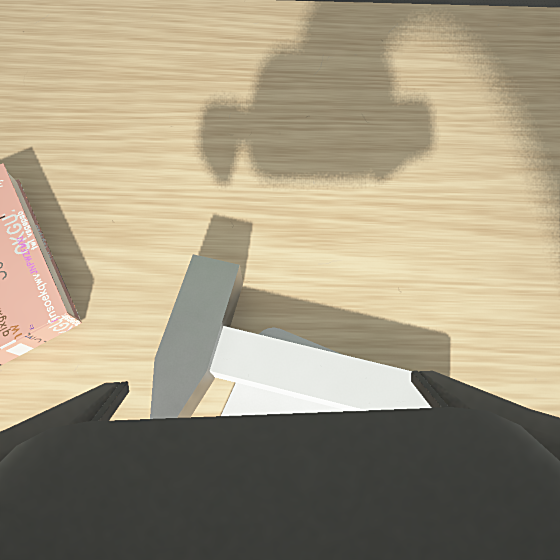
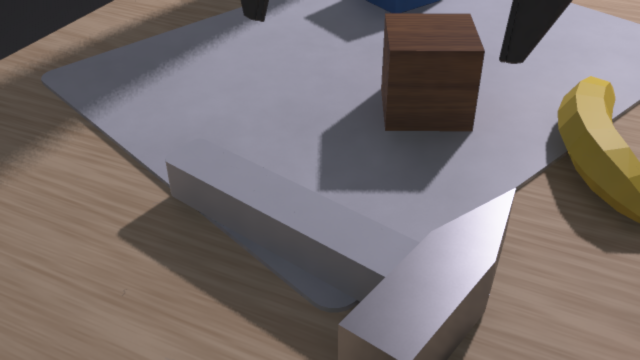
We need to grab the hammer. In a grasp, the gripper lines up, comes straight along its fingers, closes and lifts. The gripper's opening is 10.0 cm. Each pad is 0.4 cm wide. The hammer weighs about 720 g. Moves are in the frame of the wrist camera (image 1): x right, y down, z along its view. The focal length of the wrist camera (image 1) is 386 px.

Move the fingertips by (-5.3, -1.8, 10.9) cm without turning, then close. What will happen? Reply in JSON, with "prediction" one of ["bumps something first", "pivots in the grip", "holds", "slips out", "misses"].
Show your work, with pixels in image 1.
Open fingertips: (112, 310) and (270, 305)
Their height above the table: 1.2 cm
Way in: clear.
The fingers overlap it by 2.4 cm from their tips.
Width at the pads: 3.3 cm
Once gripped, the pads press on it about 10° from head-on.
Weight: about 720 g
Center of mass: (206, 341)
The pads can hold that.
Answer: {"prediction": "holds"}

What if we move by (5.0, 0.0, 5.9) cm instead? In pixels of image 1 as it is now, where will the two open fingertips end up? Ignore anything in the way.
(274, 354) and (469, 347)

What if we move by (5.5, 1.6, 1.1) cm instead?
(284, 421) and (542, 411)

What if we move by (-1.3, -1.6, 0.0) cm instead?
(91, 342) and (373, 332)

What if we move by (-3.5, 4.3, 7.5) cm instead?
(118, 426) and (301, 419)

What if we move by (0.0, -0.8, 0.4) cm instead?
(133, 361) and (407, 351)

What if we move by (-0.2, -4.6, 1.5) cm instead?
(139, 258) and (392, 251)
